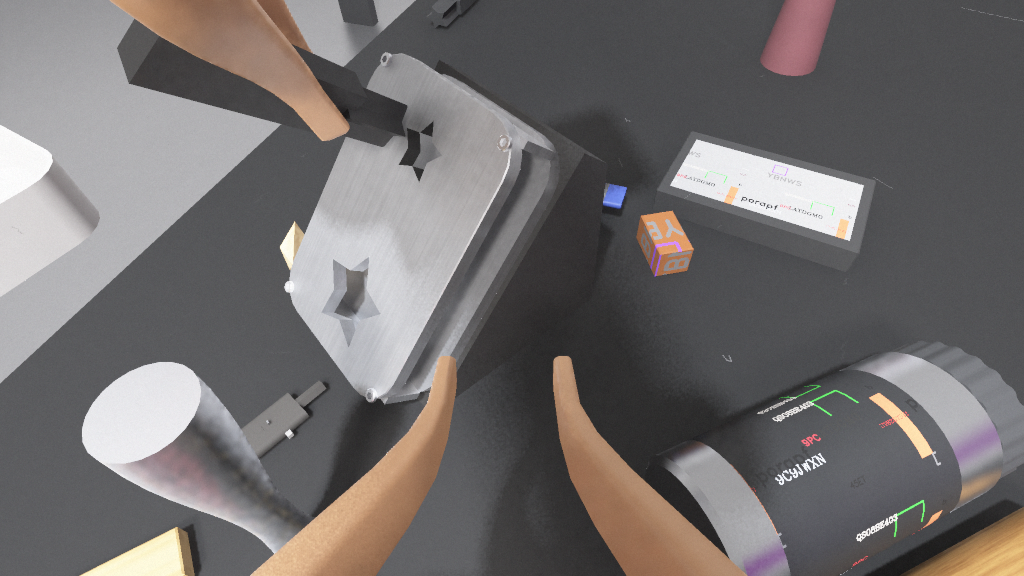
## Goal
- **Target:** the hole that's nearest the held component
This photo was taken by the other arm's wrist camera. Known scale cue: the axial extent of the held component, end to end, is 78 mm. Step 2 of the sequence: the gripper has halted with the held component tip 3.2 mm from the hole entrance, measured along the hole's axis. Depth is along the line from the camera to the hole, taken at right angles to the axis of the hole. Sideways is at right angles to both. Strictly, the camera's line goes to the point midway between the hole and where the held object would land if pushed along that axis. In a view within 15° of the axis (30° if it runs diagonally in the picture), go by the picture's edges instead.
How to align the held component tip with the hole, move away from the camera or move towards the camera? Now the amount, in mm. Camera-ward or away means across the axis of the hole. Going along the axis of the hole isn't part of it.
13.8 mm towards

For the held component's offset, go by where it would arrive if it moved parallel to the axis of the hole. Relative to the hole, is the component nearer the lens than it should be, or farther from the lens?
Farther

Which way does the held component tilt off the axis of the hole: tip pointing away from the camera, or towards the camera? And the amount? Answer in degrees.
6 degrees away

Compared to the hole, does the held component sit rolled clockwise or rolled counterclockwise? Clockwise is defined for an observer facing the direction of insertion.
clockwise

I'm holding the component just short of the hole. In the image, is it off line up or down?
up

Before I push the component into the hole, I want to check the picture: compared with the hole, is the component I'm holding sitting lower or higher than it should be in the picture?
higher
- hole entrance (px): (419, 150)
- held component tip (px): (391, 122)
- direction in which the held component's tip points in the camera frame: [0.51, -0.01, 0.86]
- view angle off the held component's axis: 45 degrees
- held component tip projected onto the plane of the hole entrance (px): (398, 125)
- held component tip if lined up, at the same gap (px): (412, 148)
